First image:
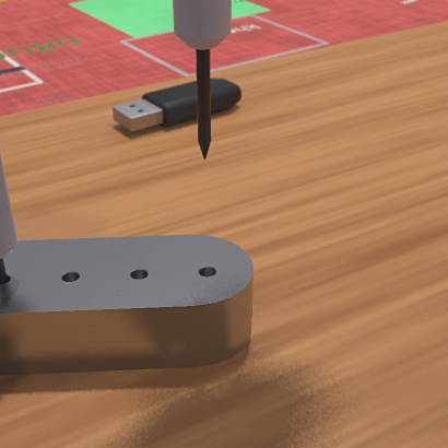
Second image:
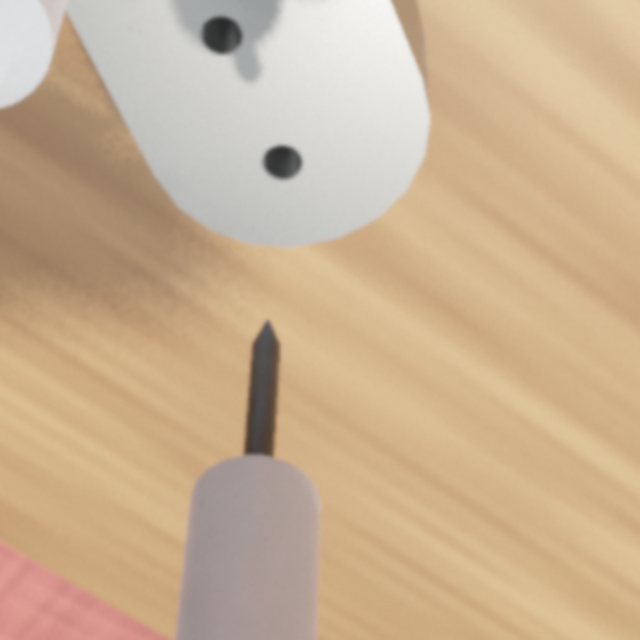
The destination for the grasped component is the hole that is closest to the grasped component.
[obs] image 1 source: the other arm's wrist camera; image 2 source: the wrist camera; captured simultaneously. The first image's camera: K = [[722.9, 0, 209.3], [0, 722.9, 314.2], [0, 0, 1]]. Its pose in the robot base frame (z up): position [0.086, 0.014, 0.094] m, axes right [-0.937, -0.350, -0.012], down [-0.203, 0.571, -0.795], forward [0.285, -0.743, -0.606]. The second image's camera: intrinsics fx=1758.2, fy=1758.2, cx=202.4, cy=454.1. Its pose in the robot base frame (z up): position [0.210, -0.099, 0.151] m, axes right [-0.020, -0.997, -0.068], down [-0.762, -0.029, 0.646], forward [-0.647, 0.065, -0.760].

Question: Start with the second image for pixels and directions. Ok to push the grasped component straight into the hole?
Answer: Yes. It's lined up and straight, so slide it straight in.

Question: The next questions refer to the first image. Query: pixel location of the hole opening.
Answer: (207, 271)

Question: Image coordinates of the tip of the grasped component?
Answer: (204, 159)

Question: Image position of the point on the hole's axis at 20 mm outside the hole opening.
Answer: (205, 178)

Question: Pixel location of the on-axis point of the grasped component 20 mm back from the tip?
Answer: (202, 42)

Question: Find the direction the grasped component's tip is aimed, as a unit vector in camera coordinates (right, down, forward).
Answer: [0.01, 0.79, 0.61]

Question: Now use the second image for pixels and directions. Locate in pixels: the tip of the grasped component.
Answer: (268, 320)

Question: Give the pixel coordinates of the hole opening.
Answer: (282, 162)

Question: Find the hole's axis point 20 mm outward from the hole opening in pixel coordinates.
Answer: (273, 292)

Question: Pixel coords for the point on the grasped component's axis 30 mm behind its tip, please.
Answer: (249, 589)

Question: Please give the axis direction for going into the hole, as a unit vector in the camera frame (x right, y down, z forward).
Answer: [0.07, -0.65, 0.76]

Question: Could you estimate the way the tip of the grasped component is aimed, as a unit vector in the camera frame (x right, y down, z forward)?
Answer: [0.07, -0.65, 0.76]

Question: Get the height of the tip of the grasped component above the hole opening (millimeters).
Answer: 23.9 mm

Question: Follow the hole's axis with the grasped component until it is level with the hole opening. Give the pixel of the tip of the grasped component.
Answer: (278, 162)

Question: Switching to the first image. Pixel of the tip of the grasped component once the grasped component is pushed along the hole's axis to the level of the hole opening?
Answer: (206, 272)
